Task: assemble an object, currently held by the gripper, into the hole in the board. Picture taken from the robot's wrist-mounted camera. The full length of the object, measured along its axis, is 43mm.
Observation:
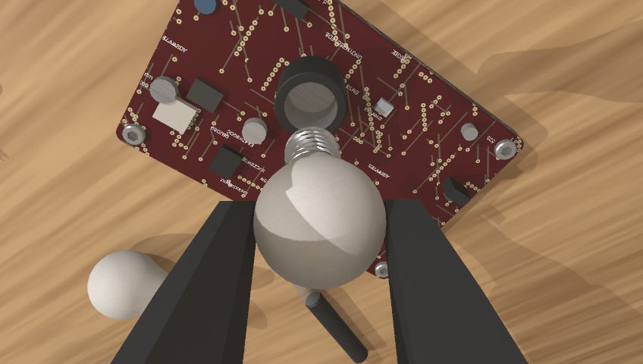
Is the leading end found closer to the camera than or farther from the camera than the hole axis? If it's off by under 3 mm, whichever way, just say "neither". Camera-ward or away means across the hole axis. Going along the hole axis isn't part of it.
Farther
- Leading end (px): [311, 150]
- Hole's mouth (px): [310, 108]
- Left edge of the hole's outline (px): [284, 106]
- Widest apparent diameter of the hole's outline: 53 px
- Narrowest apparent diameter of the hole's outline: 49 px
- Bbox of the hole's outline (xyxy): [284, 82, 337, 132]
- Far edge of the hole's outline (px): [309, 132]
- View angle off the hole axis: 23°
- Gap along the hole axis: 16.5 mm
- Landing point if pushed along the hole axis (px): [313, 122]
